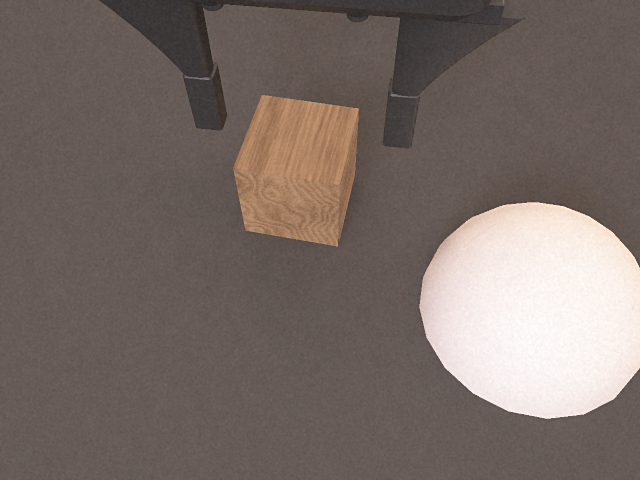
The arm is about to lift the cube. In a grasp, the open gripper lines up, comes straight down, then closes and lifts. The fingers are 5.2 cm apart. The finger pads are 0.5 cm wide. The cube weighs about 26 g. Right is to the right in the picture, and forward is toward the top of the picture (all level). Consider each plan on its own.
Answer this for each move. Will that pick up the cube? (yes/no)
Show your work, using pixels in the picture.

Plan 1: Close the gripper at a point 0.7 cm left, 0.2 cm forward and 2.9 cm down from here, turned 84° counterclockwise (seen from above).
Open fingertips: [265, 238] and [305, 132]
Their height above the table: 1.2 cm
Way in: clear.
The fingers overlap it by 2.3 cm from their tips.
Width at the pads: 3.4 cm
Once gripped, the pads press on it head-on.
Weight: about 26 g
Center of mass: [300, 171], 0.5 cm horizontally from the middle of where it's gripped
The pads can hold that.
Answer: yes

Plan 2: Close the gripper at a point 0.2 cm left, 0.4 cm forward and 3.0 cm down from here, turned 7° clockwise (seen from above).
Open fingertips: [235, 166] and [369, 193]
Their height above the table: 1.1 cm
Way in: clear.
The fingers overlap it by 2.4 cm from their tips.
Width at the pads: 3.4 cm
Once gripped, the pads press on it head-on.
Weight: about 26 g
Center of mass: [300, 171], 0.2 cm horizontally from the middle of where it's gripped
The pads can hold that.
Answer: yes

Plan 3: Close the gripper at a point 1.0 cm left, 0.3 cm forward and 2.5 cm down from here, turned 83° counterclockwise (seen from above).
Open fingertips: [254, 230] and [297, 124]
Their height above the table: 1.6 cm
Way in: clear.
The fingers overlap it by 1.9 cm from their tips.
Width at the pads: 3.4 cm
Once gripped, the pads press on it head-on.
Weight: about 26 g
Center of mass: [300, 171], 0.8 cm horizontally from the middle of where it's gripped
The pads can hold that.
Answer: yes

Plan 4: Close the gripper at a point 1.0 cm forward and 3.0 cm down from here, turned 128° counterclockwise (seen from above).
Open fingertips: [273, 126] and [340, 216]
Their height above the table: 1.1 cm
Way in: a finger hits the cube at [334, 177].
Answer: no

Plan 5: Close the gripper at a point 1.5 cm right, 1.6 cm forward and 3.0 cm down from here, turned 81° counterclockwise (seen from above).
Open fingertips: [326, 207] and [362, 110]
Their height above the table: 1.1 cm
Way in: a finger hits the cube at [317, 162].
Answer: no

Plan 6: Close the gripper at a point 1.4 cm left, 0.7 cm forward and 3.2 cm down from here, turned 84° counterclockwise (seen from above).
Open fingertips: [246, 231] and [287, 128]
Their height above the table: 0.9 cm
Way in: clear.
The fingers overlap it by 2.6 cm from their tips.
Width at the pads: 3.4 cm
Once gripped, the pads press on it head-on.
Weight: about 26 g
Center of mass: [300, 171], 1.3 cm horizontally from the middle of where it's gripped
The pads can hold that.
Answer: yes

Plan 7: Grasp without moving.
Open fingertips: [225, 122] and [383, 137]
Their height above the table: 4.1 cm
Way in: clear.
Between the pads: nothing. They close 0.5 cm short of it.
Answer: no

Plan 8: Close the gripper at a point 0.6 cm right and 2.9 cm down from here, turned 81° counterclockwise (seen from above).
Open fingertips: [300, 242] and [340, 136]
Their height above the table: 1.2 cm
Way in: clear.
The fingers overlap it by 2.3 cm from their tips.
Width at the pads: 3.5 cm
Once gripped, the pads press on it about 5° from head-on.
Weight: about 26 g
Center of mass: [300, 171], 0.8 cm horizontally from the middle of where it's gripped
The pads can hold that.
Answer: yes
